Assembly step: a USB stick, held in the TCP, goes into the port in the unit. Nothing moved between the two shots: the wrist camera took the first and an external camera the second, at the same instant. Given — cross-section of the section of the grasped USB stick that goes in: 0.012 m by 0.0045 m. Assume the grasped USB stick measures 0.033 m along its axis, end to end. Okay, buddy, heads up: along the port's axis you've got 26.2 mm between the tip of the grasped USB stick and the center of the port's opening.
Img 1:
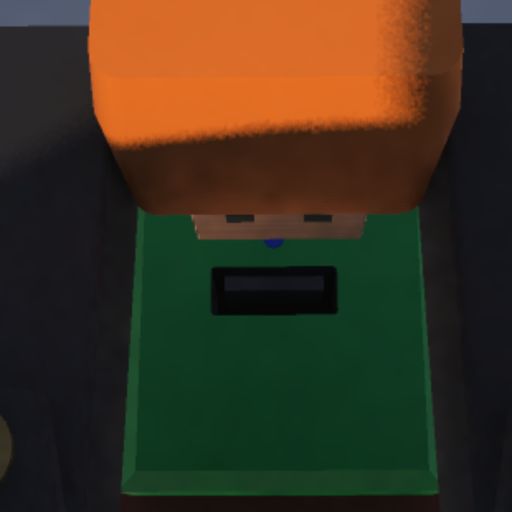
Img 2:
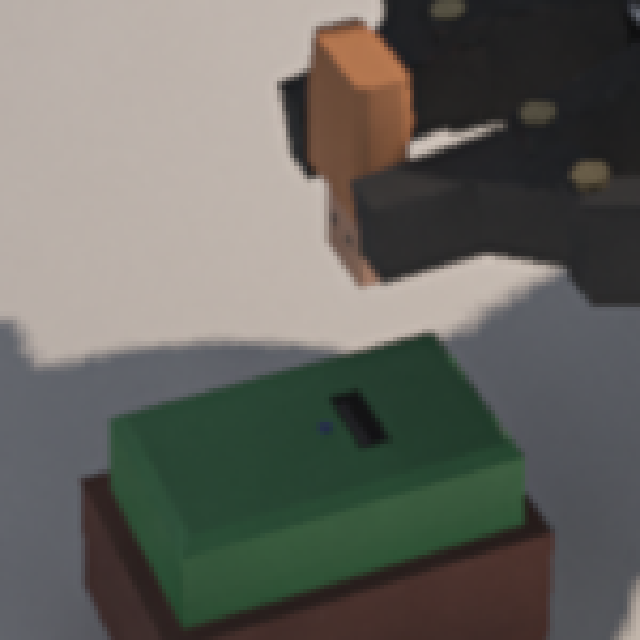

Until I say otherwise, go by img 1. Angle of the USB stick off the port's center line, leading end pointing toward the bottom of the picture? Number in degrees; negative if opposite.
0
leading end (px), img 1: [279, 210]
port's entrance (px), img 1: [274, 290]
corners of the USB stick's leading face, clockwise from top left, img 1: [198, 181], [360, 180], [361, 239], [197, 240]
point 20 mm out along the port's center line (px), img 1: [271, 237]
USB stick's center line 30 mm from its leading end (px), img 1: [275, 31]
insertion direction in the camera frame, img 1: [0.02, 0.32, 0.95]
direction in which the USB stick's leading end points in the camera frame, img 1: [0.02, 0.32, 0.95]
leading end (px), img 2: [357, 261]
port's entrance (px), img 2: [359, 418]
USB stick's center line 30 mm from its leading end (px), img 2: [359, 71]
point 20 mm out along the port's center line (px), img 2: [361, 301]
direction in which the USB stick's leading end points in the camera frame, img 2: [-0.05, 0.90, 0.43]
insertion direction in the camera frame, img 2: [-0.05, 0.90, 0.43]
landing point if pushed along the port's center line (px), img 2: [355, 416]
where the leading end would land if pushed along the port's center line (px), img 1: [280, 286]
